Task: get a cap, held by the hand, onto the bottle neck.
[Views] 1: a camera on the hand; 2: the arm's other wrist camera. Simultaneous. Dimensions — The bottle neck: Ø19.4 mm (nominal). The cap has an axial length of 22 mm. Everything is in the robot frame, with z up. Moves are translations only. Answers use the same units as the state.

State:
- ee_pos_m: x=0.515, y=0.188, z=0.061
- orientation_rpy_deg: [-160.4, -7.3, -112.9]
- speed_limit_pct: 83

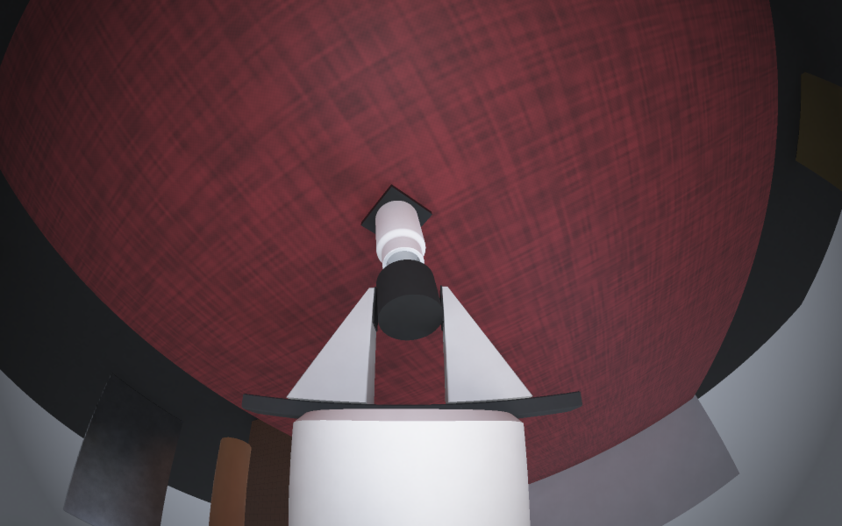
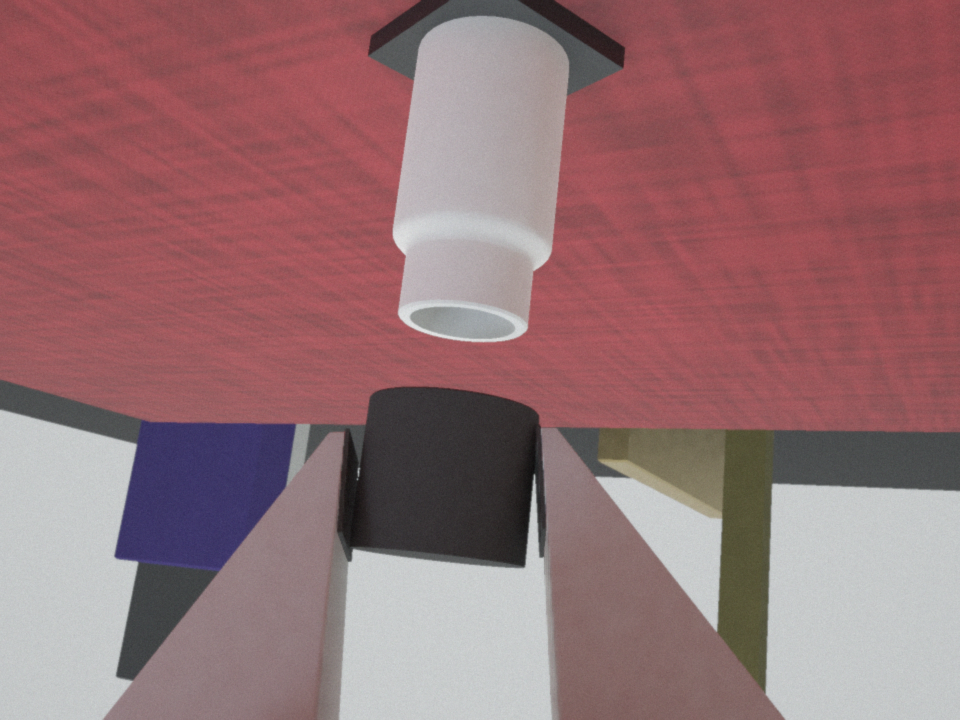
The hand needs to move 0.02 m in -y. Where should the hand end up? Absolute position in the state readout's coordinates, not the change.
x=0.515, y=0.168, z=0.061
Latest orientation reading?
[-160.4, -7.3, -112.9]
